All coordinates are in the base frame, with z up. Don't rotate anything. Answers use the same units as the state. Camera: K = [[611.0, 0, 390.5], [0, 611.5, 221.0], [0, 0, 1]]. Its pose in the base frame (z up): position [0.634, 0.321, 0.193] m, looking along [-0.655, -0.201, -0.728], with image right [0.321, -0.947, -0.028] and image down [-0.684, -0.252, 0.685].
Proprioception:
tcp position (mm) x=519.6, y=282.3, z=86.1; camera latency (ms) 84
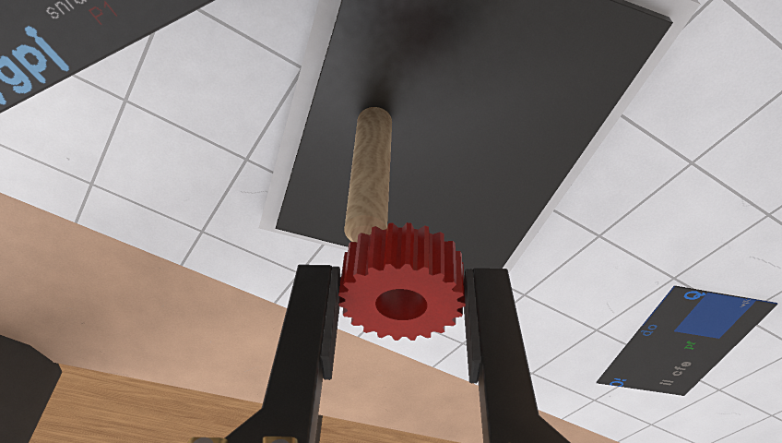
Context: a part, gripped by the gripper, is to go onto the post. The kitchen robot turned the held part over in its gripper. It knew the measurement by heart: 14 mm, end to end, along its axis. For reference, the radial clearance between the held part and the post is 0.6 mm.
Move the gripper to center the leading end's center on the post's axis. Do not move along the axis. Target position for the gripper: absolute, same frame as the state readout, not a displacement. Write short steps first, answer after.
Now at x=519.6, y=282.3, z=86.1
Move by x=-1.5, y=10.8, z=0.0
x: 519.6 - 1.5 = 518.1
y: 282.3 + 10.8 = 293.1
z: 86.1 + 0.0 = 86.1
Answer: x=518.1, y=293.1, z=86.1

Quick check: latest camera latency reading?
84 ms
